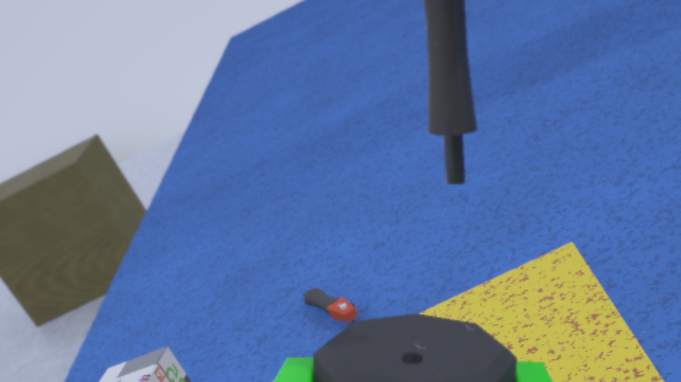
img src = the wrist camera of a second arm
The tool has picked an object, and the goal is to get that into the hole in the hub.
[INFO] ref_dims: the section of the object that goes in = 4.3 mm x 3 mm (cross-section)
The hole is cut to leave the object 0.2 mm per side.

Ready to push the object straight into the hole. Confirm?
No. Swing the object's tail end 5 degrees right and 2 degrees closer to the camera, pivoting on its tip. Twist it 9 degrees clockwise, as seen from its tail end. Shift the object 6 mm left and 4 mm closer to the camera. Then guide it straight in.
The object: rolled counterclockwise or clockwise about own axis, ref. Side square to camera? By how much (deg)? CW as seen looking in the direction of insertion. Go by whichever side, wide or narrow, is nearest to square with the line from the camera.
10 degrees counterclockwise
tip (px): (455, 182)
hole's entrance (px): (412, 358)
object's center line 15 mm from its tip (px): (449, 85)
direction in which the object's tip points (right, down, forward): [0.08, 0.92, 0.38]
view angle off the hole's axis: 67 degrees
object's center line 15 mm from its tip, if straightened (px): (458, 85)
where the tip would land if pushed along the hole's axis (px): (450, 350)
